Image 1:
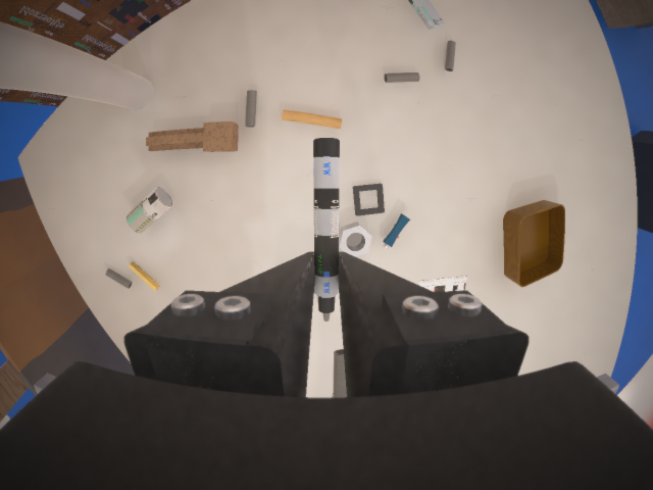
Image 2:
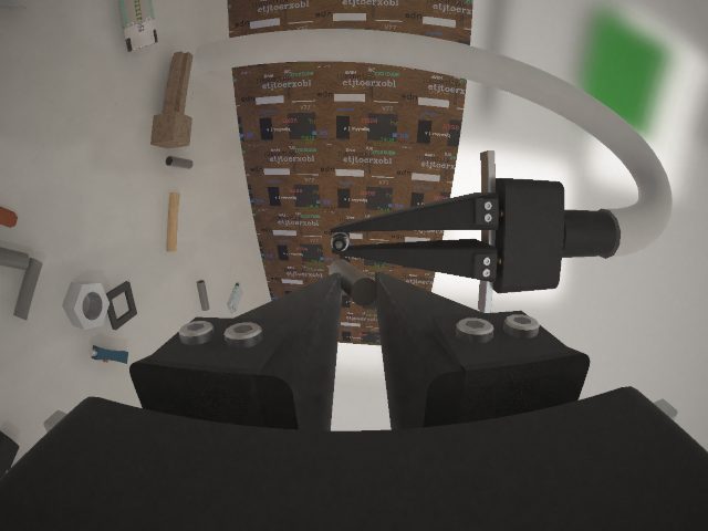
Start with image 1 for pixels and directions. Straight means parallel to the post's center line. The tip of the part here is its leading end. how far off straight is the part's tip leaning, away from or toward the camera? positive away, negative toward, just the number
+17°

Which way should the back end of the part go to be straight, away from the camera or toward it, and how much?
Away from the camera, 17 degrees.

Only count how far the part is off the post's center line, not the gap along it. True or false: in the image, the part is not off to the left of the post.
True
